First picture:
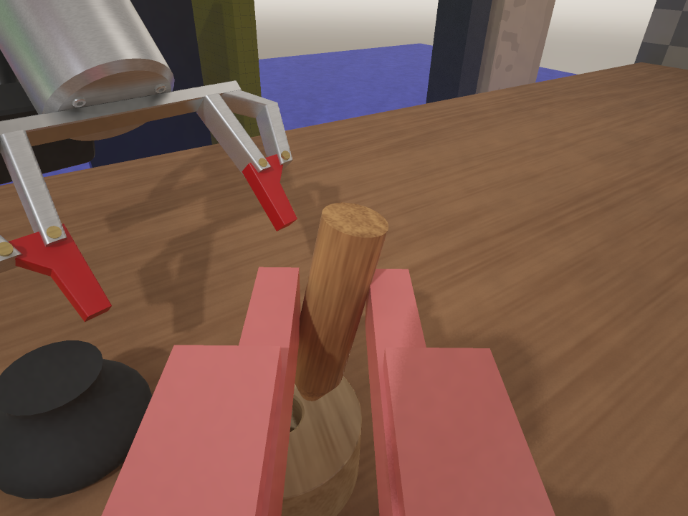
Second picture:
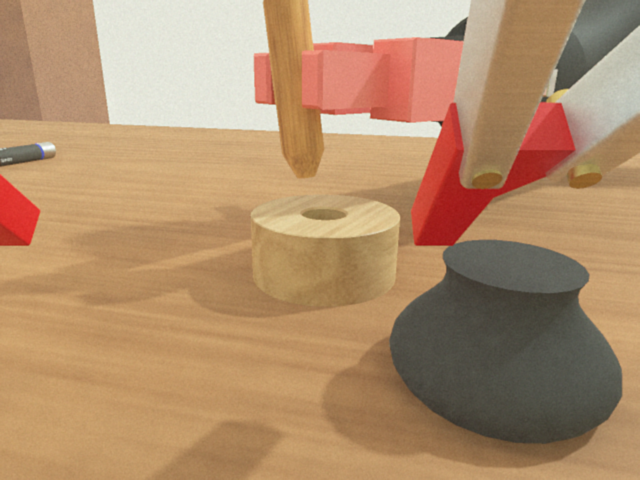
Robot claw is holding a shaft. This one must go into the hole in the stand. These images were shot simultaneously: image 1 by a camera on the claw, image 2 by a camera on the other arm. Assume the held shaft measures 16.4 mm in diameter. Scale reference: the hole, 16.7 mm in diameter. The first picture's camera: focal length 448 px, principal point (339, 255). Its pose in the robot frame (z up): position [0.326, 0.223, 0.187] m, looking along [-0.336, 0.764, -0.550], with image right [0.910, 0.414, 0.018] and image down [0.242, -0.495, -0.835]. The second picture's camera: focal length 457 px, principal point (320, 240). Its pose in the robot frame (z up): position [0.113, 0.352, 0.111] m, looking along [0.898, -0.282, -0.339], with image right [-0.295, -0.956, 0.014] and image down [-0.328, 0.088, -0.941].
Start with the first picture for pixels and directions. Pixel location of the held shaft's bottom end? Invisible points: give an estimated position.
(310, 391)
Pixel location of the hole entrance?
(276, 412)
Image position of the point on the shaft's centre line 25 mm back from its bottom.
(325, 334)
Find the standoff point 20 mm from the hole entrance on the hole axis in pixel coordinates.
(272, 371)
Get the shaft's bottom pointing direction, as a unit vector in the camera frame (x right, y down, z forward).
[-0.20, 0.82, 0.54]
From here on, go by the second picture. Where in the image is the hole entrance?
(324, 213)
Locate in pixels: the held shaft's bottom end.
(306, 177)
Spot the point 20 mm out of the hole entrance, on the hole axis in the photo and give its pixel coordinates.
(325, 159)
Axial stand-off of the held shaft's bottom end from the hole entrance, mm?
11.5 mm
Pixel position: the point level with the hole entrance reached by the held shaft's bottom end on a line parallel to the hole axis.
(306, 206)
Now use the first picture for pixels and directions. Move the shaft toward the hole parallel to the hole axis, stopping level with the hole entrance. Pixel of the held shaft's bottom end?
(311, 415)
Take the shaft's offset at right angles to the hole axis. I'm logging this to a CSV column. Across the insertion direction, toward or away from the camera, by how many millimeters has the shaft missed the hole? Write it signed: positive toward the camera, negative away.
2.2
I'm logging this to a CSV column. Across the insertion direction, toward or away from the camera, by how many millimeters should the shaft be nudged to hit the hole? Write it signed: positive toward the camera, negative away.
-2.2
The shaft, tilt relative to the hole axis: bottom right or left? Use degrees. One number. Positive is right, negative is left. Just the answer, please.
-11
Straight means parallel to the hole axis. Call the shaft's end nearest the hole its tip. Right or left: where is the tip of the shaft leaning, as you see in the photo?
left
